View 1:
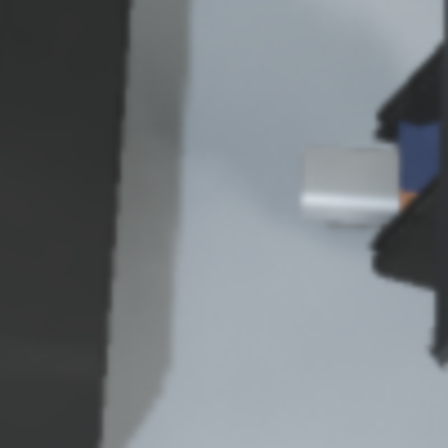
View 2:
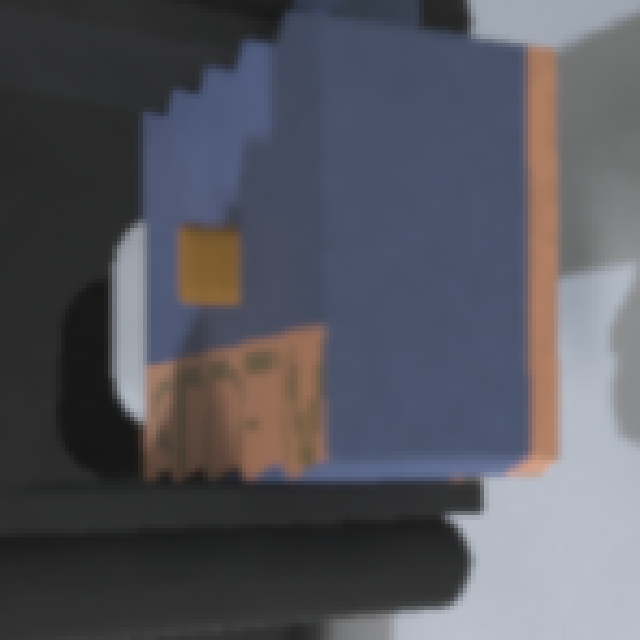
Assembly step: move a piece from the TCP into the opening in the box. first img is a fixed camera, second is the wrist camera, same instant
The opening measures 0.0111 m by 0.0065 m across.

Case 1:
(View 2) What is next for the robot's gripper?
Twist the piece 2° clockwise, as seen from its back end. Move the piece 2 mm right and 2 mm down in the image. Then slide it straight in.
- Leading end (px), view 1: [300, 182]
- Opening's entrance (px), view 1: [118, 190]
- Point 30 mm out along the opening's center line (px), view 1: [366, 207]
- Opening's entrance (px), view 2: [127, 378]
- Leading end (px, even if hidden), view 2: [178, 324]
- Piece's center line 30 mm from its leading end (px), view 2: [420, 252]
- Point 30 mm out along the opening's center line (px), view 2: [286, 353]
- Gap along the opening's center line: 22 mm
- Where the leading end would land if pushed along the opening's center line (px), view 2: [79, 347]
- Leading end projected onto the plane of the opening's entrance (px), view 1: [119, 170]
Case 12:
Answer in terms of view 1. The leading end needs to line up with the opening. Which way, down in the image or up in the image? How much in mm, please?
Down, 2 mm
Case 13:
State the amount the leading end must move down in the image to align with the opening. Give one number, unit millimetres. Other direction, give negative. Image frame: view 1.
+2
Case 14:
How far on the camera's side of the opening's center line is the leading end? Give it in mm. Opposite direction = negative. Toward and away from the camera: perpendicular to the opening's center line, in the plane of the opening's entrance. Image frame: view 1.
+1
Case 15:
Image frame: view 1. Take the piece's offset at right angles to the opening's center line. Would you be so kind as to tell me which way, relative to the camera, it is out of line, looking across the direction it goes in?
Toward the camera
